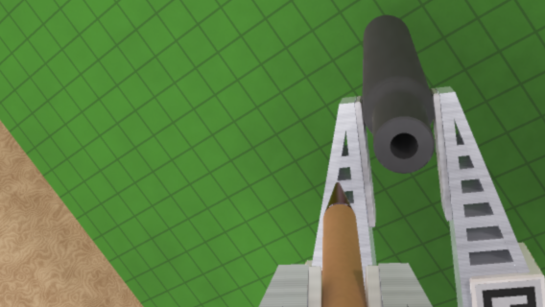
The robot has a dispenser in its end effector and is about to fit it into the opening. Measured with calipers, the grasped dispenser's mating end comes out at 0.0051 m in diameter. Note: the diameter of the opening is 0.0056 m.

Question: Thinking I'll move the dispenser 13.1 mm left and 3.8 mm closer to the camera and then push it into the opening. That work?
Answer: Not yet. That move goes the wrong way. Swing the dispenser's tail end 3.8 degrees left and 6.1 degrees farther from the camera, pivoting on its tip. Move the dispenser 13.1 mm right and 3.8 mm closer to the camera. Then slide it straight in.
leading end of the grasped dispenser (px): (337, 184)
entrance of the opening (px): (404, 146)
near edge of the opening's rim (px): (403, 132)
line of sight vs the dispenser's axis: 19.7 degrees
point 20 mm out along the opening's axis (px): (411, 191)
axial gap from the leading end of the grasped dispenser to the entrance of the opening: 9.1 mm
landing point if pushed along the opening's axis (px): (339, 164)
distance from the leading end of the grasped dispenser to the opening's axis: 13.6 mm
